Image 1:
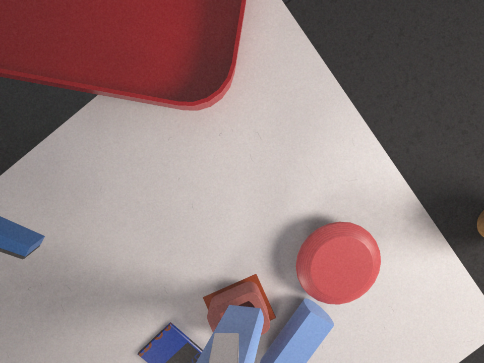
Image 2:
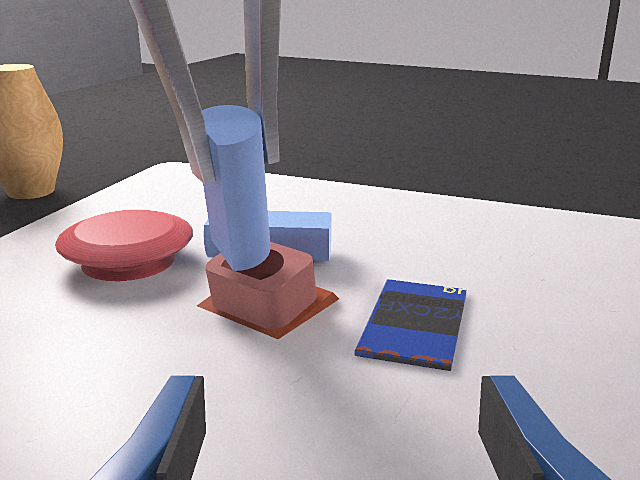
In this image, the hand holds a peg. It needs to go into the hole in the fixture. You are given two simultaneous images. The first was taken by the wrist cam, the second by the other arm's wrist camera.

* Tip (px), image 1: (244, 317)
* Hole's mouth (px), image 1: (238, 316)
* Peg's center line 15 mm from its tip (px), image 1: (239, 329)
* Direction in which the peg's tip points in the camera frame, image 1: [0.21, 0.04, 0.98]
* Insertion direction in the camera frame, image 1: [-0.01, 0.01, 1.00]
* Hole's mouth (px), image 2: (252, 264)
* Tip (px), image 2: (238, 248)
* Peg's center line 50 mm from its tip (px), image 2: (227, 149)
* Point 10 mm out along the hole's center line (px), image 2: (249, 243)
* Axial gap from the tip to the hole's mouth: 7.2 mm
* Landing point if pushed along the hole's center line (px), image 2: (241, 262)
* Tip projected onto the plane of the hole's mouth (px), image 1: (244, 312)
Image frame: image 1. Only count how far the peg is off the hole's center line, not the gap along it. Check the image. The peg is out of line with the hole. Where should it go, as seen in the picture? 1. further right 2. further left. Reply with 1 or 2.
2
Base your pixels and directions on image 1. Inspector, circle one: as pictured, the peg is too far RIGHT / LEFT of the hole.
Right
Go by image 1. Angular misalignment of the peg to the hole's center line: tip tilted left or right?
Right
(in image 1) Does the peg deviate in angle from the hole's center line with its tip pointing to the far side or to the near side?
Far side
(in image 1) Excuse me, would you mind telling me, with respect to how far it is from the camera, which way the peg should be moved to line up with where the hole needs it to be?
Farther from the camera
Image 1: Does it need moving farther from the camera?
Yes.
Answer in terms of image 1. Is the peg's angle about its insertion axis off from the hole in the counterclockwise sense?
No.
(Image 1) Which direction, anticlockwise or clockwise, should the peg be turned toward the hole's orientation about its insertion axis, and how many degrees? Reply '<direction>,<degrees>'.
anticlockwise,24
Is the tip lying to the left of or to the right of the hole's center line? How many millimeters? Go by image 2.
Left, 4.5 mm
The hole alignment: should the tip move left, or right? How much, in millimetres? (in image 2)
Right, 4.5 mm
